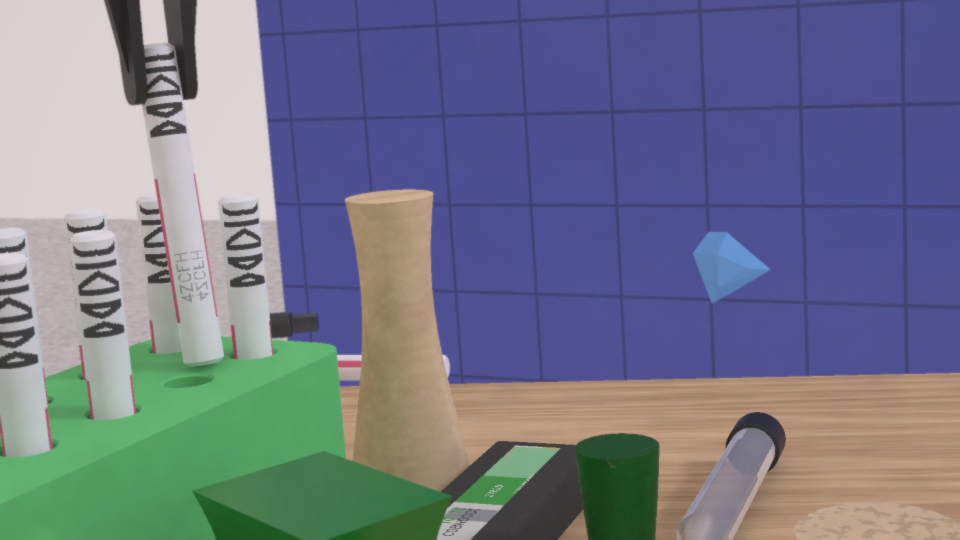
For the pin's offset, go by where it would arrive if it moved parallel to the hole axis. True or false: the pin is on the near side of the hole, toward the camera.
False
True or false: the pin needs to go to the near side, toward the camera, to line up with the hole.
True
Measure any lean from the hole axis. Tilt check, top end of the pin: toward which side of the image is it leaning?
Left
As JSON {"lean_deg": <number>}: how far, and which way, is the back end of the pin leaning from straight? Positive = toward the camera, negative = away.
{"lean_deg": -8}
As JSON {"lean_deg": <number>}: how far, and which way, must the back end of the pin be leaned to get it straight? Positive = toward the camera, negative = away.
{"lean_deg": 8}
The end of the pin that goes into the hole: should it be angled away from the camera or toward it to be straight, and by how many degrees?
Away from the camera, 8°
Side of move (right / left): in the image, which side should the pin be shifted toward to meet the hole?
Left
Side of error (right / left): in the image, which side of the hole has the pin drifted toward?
Right
